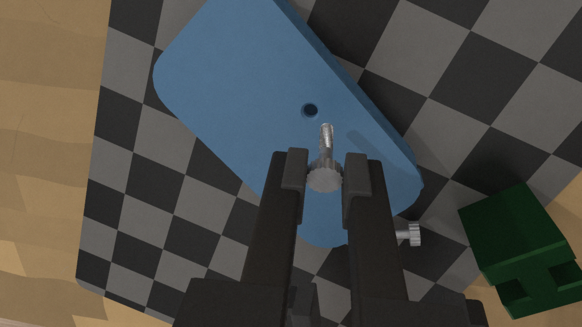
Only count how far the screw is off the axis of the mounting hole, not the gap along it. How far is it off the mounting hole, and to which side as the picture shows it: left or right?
9 mm to the right

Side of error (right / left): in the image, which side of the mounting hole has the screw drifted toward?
Right

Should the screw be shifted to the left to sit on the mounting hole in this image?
Yes

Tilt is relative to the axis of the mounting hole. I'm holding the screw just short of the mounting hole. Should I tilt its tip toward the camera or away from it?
Away from the camera.

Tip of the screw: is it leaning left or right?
Left.

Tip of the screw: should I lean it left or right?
Right.

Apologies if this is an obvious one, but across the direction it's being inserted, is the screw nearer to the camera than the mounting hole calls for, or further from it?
further

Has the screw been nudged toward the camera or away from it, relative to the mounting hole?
Away from it
